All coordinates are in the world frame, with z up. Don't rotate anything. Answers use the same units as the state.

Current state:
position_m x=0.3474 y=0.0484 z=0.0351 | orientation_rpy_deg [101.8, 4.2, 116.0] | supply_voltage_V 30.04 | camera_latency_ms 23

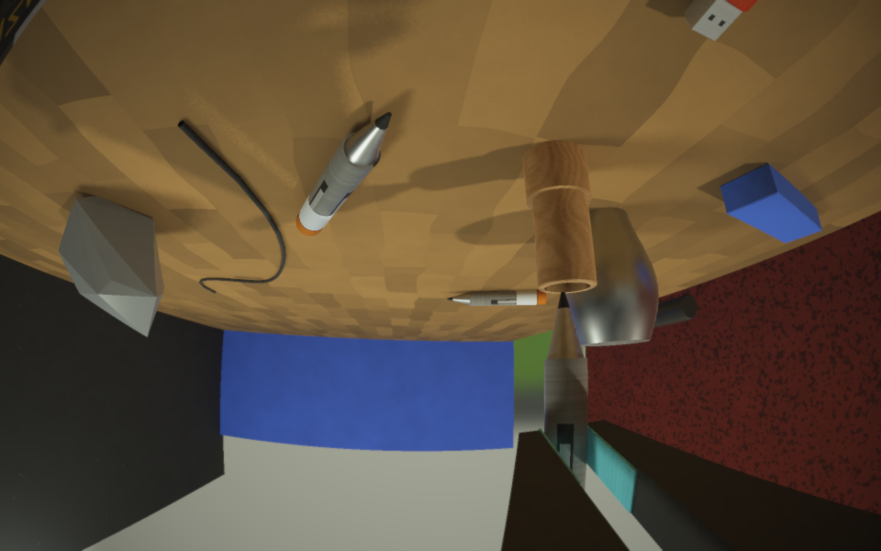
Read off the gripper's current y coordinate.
0.0484 m
